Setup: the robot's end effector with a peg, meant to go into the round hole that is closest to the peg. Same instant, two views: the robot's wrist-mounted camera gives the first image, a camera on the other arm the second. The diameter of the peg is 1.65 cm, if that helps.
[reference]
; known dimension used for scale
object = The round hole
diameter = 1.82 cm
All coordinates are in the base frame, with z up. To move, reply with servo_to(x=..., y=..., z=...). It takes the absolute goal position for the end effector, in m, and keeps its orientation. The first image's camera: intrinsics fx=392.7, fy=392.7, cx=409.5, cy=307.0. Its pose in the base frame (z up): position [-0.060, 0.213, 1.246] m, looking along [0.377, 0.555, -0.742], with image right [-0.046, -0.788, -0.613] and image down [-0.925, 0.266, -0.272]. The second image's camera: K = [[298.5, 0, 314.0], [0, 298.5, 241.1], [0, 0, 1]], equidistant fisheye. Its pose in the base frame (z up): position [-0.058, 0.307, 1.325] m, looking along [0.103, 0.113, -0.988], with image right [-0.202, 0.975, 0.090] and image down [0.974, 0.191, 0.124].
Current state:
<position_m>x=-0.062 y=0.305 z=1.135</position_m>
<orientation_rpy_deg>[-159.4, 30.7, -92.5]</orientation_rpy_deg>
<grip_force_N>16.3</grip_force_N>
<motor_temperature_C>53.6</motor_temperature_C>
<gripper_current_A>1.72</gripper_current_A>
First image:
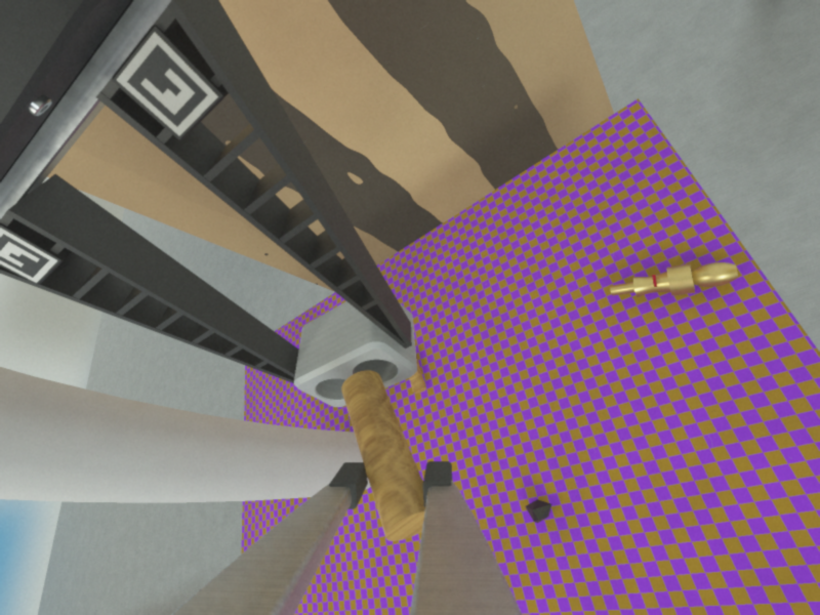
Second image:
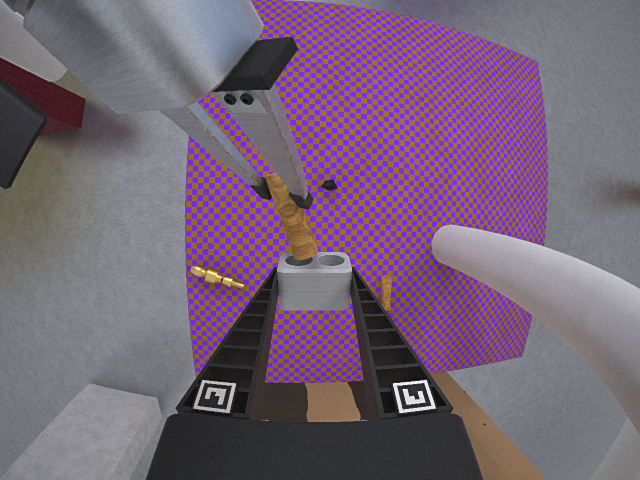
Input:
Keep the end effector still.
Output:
servo_to(x=-0.062, y=0.305, z=1.135)
